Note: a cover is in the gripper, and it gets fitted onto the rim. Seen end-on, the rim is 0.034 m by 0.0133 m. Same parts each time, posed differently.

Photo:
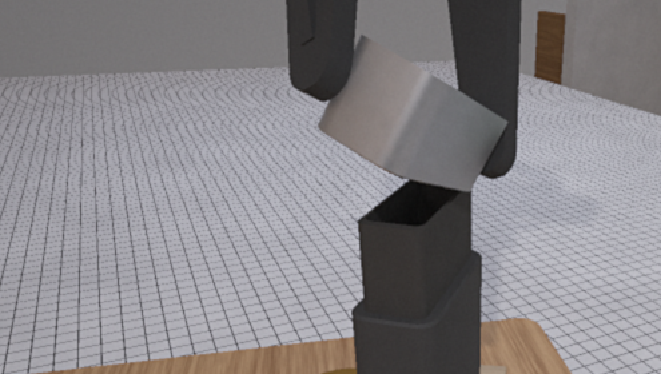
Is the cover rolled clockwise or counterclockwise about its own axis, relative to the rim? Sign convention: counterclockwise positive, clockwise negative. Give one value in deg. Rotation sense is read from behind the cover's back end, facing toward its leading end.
-9
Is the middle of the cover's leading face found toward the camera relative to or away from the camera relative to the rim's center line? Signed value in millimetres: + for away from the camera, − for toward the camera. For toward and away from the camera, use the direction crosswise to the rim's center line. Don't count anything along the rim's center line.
-6

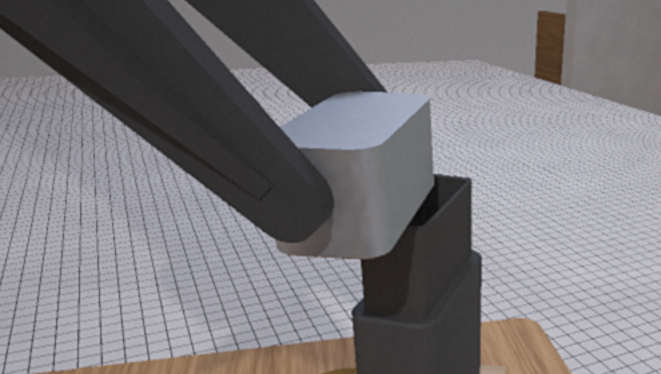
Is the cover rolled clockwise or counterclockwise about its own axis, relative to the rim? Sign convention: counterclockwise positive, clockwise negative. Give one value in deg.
7
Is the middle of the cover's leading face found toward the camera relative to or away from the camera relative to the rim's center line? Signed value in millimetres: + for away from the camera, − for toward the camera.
-18

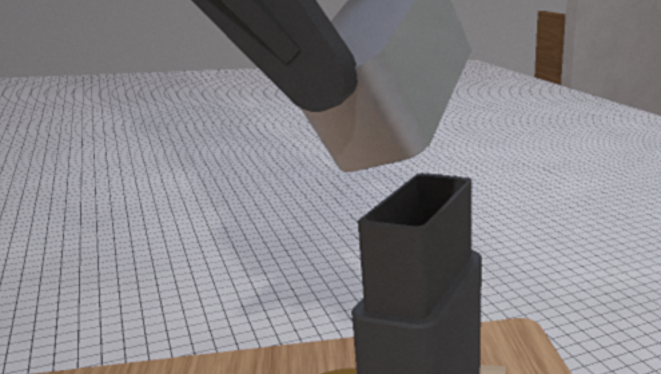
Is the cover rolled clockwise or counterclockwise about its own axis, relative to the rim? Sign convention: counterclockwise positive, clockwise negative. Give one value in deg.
0
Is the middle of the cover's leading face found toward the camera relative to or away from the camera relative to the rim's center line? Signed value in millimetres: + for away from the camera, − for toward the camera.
-6

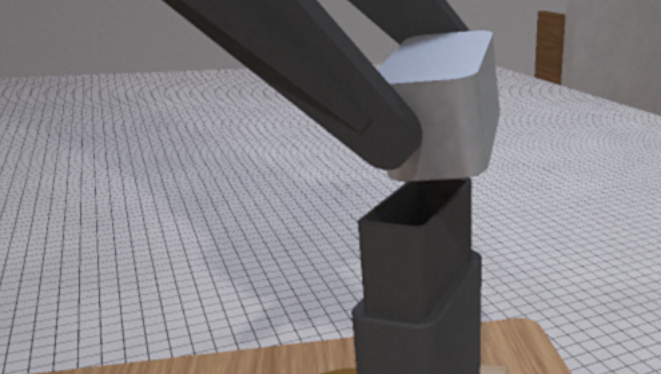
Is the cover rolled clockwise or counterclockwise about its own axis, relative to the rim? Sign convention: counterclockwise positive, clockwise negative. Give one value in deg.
10
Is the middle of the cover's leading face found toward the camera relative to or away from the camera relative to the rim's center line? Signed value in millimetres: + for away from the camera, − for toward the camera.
-2

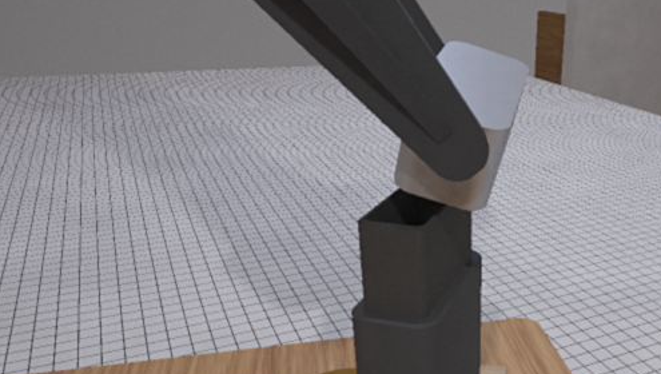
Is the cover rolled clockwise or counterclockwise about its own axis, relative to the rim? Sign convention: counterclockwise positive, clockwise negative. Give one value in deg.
7
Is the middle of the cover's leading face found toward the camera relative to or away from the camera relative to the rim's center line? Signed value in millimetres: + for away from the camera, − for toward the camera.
3

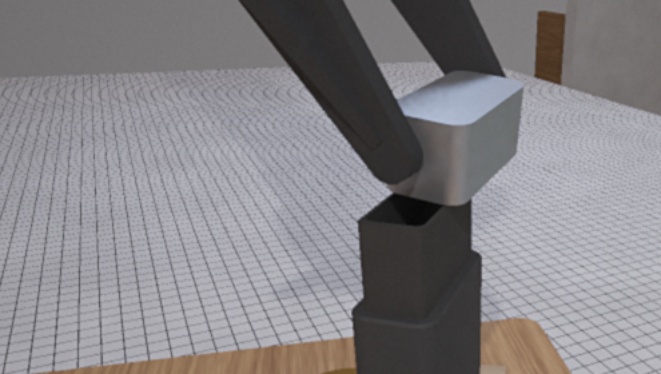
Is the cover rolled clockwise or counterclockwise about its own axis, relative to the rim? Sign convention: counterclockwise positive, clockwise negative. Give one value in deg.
-5
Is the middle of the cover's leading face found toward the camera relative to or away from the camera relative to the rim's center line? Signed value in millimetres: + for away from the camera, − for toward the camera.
14

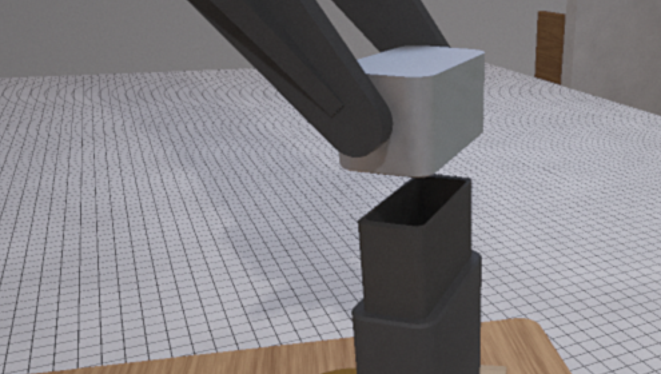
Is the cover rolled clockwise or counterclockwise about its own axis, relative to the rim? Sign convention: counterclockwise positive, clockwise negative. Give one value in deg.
0
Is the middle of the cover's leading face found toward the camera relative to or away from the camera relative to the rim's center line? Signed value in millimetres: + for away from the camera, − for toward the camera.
0

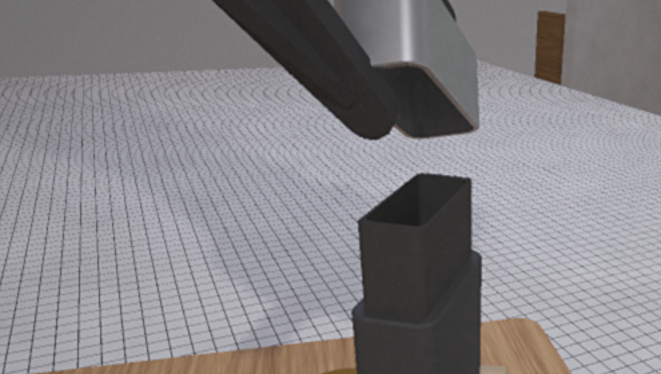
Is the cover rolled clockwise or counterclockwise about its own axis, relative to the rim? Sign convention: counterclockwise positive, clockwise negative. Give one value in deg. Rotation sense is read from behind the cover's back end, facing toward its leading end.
0
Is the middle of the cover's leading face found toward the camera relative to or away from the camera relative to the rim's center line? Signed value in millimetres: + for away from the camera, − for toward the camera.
6
